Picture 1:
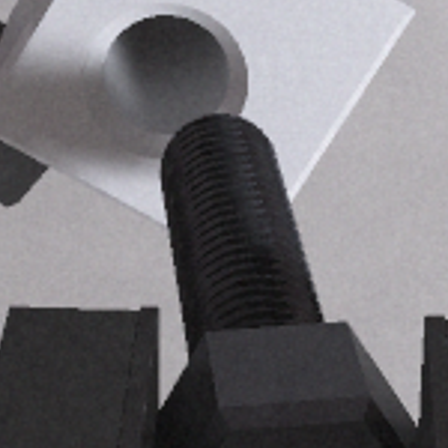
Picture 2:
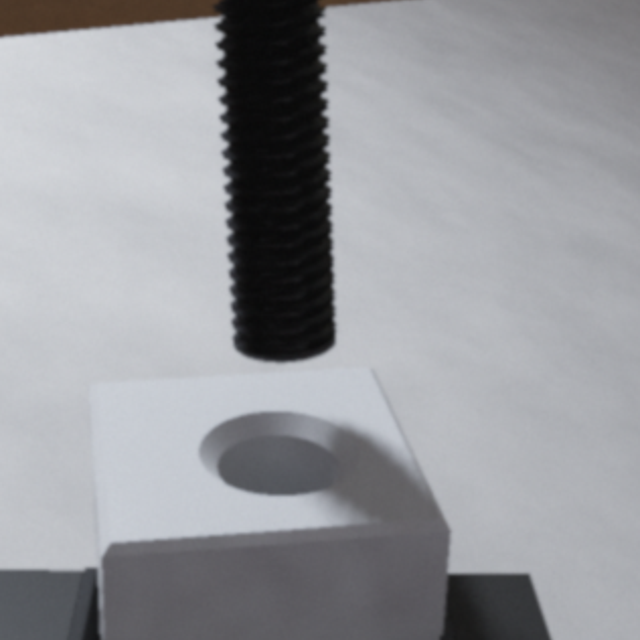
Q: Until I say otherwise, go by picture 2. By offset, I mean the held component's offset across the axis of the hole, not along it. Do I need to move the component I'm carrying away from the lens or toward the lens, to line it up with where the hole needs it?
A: I need to move it toward the lens.
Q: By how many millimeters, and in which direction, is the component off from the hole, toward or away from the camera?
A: 7.9 mm away from the camera
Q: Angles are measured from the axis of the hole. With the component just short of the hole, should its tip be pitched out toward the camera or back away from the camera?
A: Back away from the camera
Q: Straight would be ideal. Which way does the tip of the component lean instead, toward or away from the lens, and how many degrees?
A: Toward the lens, 6°
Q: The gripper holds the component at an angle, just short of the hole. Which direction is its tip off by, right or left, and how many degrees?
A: Right, 4 degrees
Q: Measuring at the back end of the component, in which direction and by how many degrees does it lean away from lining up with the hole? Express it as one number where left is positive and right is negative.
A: +4°
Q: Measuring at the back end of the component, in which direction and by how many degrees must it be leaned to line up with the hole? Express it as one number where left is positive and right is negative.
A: -4°
